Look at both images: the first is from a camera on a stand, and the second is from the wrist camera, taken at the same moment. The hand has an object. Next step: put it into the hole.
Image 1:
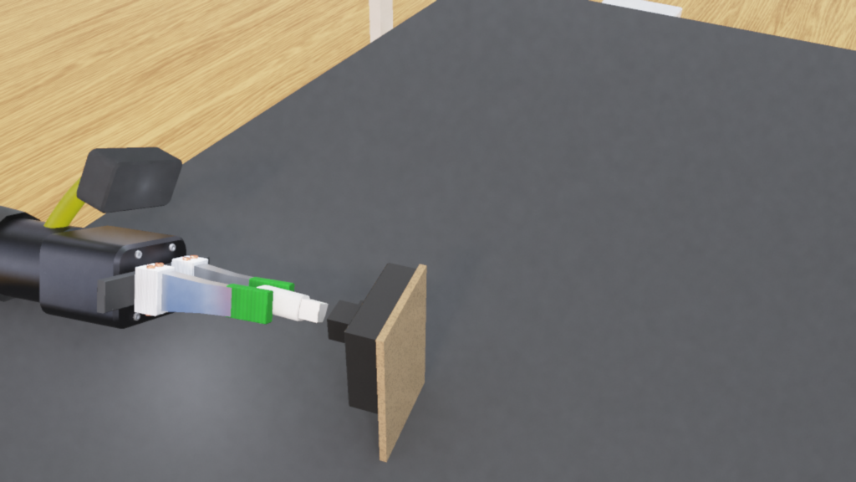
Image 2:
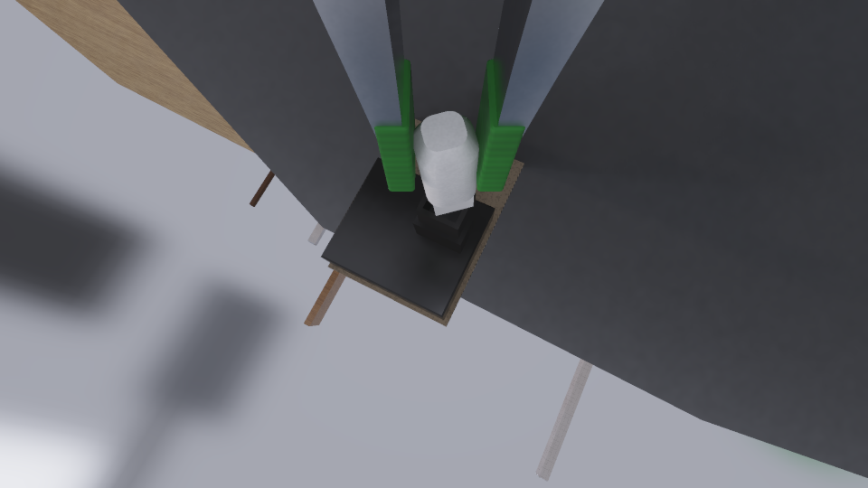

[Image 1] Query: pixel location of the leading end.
x=322, y=313

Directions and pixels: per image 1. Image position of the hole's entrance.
x=334, y=319

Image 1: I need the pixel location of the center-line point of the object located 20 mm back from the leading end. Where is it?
x=292, y=305

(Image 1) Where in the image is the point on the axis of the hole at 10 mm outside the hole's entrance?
x=319, y=315

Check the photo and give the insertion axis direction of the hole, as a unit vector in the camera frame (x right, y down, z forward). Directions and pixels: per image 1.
[0.95, 0.20, -0.25]

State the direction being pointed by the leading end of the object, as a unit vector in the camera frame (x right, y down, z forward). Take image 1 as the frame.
[0.95, 0.21, -0.24]

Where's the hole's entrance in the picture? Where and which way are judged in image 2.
x=445, y=202

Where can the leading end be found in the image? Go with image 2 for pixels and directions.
x=450, y=196

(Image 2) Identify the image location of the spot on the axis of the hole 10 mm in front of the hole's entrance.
x=444, y=192

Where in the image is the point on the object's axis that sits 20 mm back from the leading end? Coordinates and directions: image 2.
x=448, y=173

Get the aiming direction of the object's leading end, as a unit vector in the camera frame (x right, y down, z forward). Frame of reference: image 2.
[0.08, 0.24, 0.97]

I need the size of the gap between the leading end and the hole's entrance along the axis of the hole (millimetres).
9.1

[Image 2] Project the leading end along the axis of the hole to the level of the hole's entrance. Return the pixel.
x=451, y=205

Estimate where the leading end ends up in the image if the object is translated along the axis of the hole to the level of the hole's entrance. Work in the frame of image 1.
x=335, y=316

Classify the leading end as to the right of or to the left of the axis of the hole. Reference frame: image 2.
right

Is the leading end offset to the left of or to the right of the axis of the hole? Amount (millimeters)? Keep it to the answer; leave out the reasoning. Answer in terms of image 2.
2.0 mm right

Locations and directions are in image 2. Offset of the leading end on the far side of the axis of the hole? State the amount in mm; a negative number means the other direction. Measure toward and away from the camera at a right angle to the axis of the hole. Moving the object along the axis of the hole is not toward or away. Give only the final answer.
-1.5

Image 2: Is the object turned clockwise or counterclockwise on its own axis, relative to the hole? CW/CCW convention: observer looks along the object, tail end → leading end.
counterclockwise

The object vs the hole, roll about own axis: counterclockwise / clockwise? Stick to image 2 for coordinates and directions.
counterclockwise

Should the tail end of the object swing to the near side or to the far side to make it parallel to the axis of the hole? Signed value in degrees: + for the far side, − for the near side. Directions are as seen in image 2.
+1

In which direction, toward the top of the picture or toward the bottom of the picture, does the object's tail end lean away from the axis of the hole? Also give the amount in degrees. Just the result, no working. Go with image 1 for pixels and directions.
1° up

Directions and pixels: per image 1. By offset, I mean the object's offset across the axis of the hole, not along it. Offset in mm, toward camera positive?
-1.6 mm
